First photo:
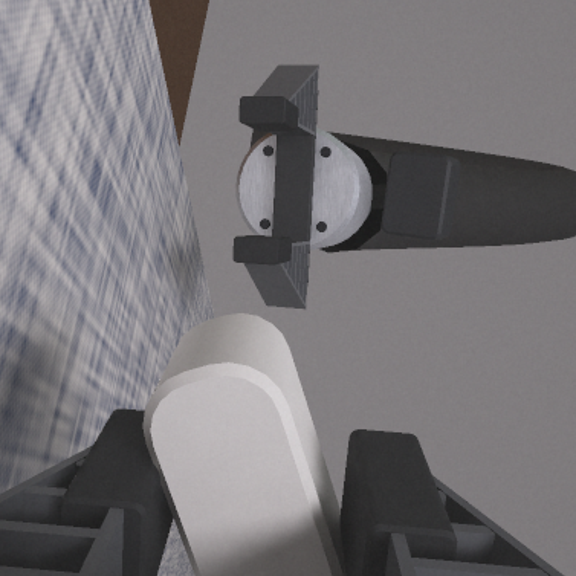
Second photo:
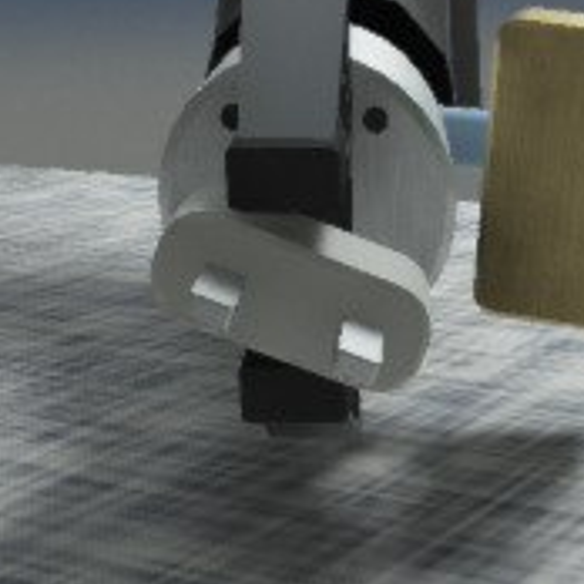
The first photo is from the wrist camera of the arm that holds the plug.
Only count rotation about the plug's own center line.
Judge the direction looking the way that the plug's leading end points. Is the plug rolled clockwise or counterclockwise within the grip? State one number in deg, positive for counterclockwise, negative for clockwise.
21
